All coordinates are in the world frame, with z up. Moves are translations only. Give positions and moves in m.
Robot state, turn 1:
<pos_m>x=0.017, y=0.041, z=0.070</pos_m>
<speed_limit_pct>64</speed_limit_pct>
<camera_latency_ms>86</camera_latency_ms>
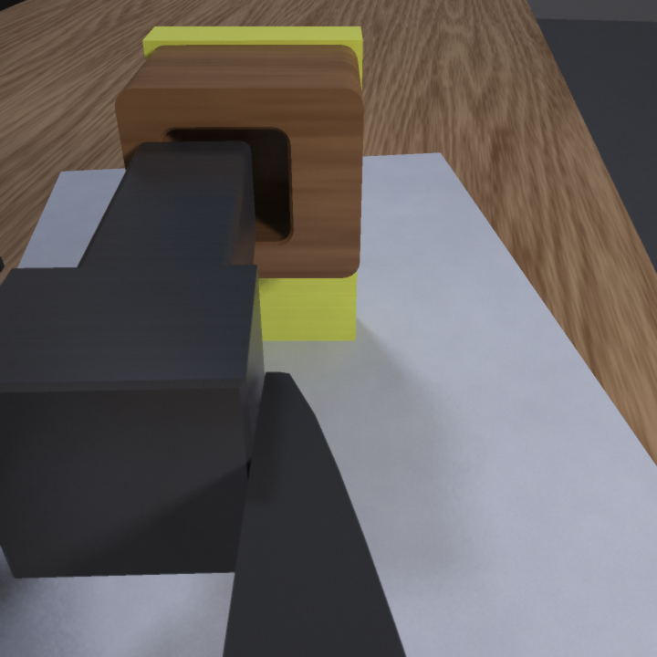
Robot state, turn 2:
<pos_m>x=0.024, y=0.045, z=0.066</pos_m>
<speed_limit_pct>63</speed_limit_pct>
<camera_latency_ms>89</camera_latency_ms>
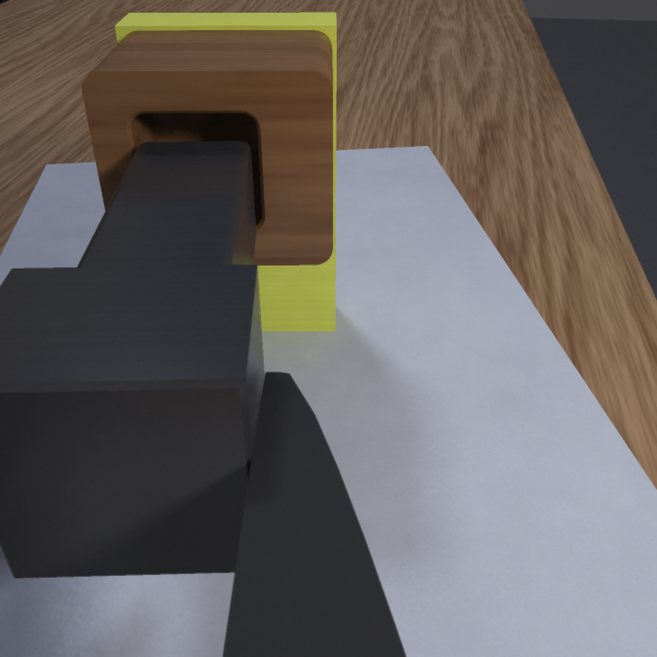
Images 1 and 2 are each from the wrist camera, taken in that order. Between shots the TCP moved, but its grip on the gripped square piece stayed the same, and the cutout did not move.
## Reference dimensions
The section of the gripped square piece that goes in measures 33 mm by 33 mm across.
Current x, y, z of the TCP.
x=0.024, y=0.045, z=0.066
